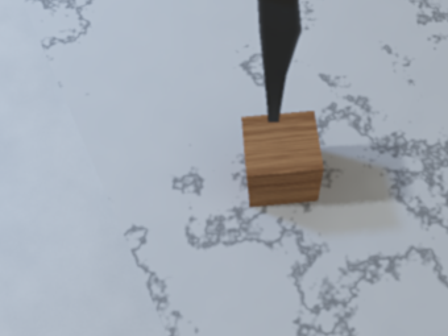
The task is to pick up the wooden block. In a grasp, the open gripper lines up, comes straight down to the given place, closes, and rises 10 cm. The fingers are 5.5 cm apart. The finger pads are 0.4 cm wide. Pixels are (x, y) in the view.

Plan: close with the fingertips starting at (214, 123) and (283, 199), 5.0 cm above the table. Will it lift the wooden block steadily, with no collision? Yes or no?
No
